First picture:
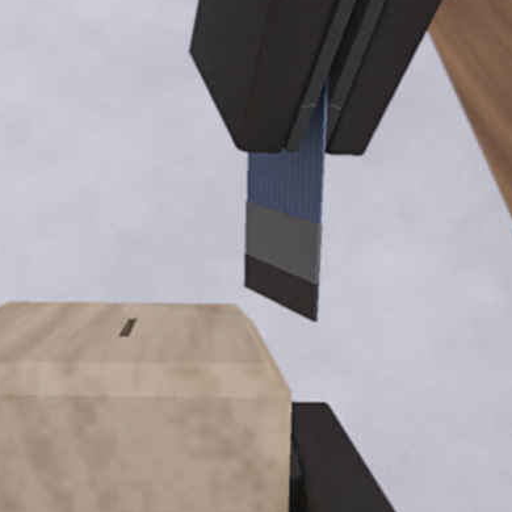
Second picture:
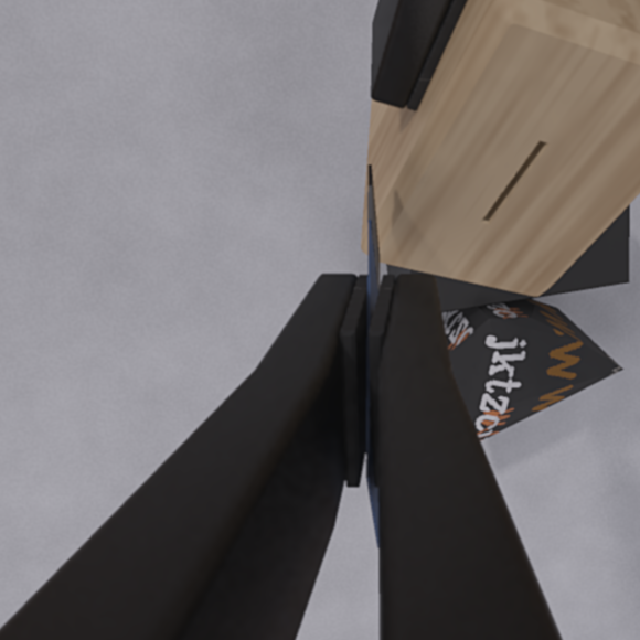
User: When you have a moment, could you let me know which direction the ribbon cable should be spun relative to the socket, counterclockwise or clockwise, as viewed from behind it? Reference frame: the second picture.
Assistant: Clockwise
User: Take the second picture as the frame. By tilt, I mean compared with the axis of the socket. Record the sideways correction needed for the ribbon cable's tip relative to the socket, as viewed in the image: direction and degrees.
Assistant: Right, 3°
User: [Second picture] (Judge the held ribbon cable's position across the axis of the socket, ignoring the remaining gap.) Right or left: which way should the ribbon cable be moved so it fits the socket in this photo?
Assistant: right
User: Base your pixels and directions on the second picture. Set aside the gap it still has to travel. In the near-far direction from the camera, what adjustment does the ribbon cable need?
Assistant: Move it nearer the camera.
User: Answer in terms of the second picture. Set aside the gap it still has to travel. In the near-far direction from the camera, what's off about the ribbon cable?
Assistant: It's too far from the camera.
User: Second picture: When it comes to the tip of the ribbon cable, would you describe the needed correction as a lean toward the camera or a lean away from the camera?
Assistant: Toward
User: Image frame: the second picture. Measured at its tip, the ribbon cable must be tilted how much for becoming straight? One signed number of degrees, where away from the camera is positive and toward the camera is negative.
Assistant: -8°
